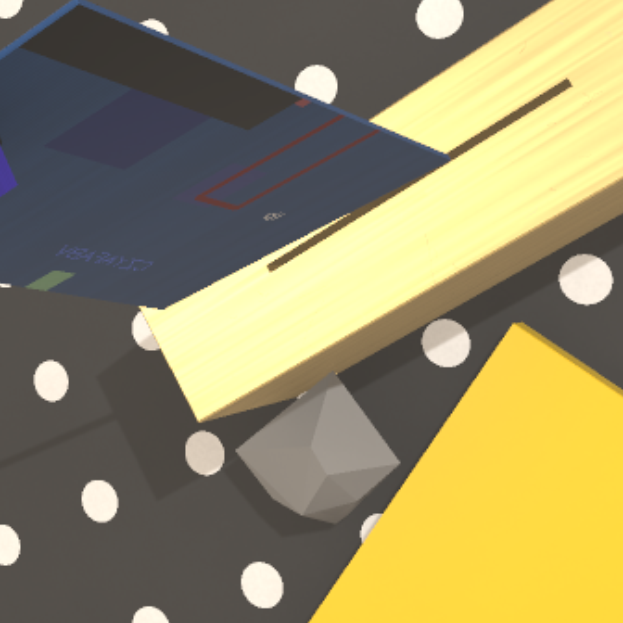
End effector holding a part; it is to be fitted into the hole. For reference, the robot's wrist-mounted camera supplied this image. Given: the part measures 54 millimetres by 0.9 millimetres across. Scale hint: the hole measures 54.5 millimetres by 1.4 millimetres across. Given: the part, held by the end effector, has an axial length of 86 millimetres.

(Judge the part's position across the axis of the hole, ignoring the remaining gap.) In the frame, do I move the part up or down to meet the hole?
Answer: up
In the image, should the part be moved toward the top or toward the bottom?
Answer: Top
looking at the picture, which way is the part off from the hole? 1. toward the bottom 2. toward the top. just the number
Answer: 1
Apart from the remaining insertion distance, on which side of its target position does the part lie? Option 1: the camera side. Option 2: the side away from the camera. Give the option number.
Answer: 2
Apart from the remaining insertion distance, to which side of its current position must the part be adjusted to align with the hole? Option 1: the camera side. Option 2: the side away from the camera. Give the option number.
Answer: 1
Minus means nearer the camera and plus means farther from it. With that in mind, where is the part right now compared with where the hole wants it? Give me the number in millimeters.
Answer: +15.1 mm
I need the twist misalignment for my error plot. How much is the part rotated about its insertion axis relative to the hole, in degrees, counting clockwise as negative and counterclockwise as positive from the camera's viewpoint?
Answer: -6°
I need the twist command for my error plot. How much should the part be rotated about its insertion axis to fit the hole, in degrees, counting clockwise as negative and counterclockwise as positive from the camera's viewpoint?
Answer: 6°
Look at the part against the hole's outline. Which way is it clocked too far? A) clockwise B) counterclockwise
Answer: A
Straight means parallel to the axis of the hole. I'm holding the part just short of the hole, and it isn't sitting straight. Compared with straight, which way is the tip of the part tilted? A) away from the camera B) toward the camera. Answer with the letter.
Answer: B
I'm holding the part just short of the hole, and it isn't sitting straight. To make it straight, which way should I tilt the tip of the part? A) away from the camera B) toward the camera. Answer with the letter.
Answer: A
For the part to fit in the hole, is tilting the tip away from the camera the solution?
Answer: Yes
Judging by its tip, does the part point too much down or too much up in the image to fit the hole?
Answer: down
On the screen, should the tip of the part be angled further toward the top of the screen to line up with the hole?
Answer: Yes
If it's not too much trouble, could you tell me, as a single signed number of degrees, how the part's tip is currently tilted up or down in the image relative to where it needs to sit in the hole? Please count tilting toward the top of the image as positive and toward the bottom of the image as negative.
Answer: -7°
